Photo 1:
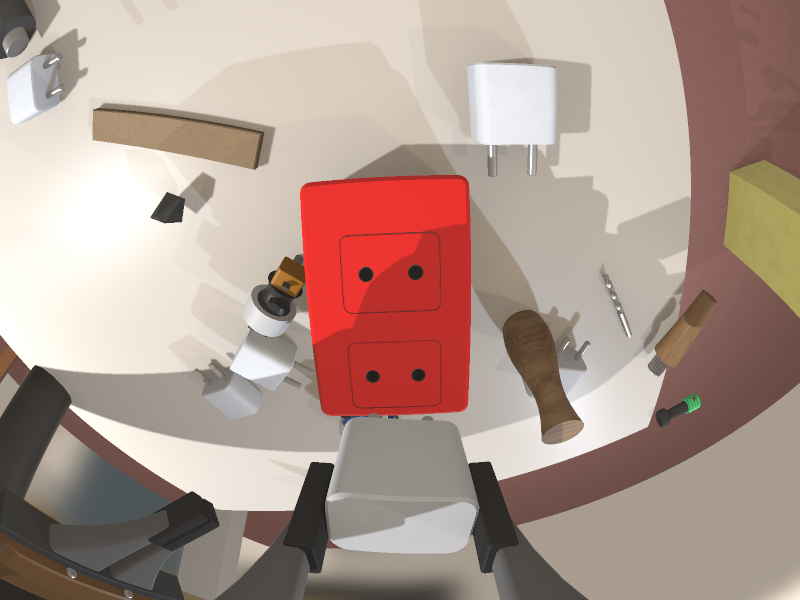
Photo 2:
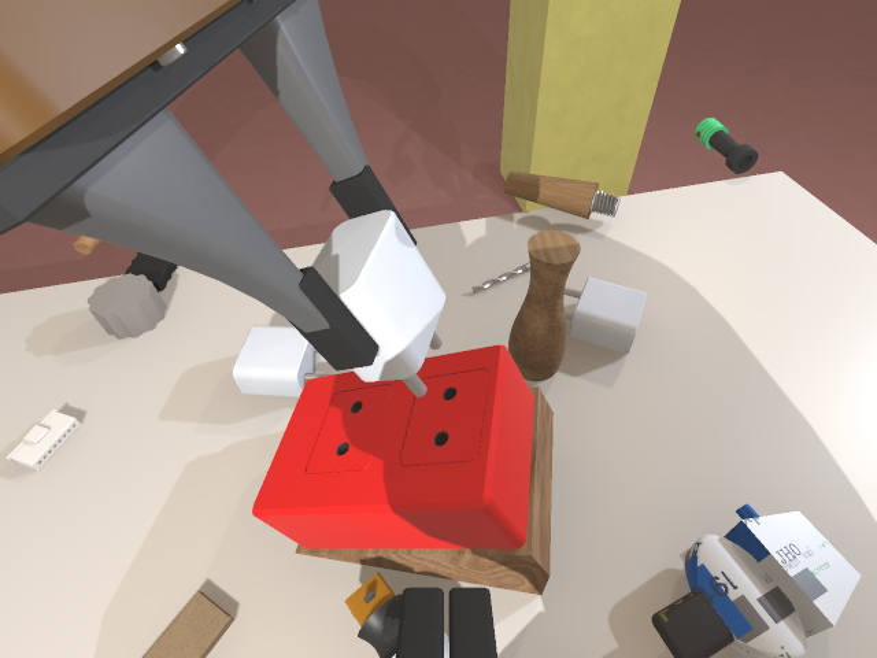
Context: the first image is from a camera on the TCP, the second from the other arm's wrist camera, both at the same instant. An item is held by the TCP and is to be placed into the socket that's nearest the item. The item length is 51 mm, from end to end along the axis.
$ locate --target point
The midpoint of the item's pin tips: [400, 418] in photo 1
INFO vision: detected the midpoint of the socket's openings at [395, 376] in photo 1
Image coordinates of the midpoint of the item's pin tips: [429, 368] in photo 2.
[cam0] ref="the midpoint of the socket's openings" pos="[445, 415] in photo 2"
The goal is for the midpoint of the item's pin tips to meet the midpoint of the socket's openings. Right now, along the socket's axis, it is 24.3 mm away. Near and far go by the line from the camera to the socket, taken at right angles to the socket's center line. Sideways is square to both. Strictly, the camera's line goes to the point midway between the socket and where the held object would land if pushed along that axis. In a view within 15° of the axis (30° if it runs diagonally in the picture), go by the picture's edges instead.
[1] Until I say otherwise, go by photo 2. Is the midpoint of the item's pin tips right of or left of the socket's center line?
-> Right
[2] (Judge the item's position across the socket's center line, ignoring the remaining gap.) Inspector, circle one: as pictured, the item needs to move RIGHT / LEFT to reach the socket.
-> Left
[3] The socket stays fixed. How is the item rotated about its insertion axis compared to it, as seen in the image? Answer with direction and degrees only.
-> clockwise 5.8 degrees
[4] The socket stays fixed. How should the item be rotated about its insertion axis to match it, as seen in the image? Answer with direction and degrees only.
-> counterclockwise 5.8 degrees
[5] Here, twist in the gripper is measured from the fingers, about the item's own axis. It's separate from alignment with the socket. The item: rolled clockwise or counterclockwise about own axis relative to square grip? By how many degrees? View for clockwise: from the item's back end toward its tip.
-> 3.7° clockwise
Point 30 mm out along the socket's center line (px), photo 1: [394, 413]
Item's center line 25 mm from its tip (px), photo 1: [400, 463]
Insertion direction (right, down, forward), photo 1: [0.00, -0.22, 0.98]
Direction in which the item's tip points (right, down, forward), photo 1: [0.00, -0.22, 0.98]
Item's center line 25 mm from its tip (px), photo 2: [391, 317]
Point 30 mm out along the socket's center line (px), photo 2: [405, 365]
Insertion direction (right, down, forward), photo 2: [0.43, 0.66, 0.61]
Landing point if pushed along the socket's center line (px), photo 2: [460, 409]
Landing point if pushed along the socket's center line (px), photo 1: [400, 388]
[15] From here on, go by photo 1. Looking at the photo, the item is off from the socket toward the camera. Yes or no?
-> No
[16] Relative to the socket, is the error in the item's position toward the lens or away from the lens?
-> Away from the lens
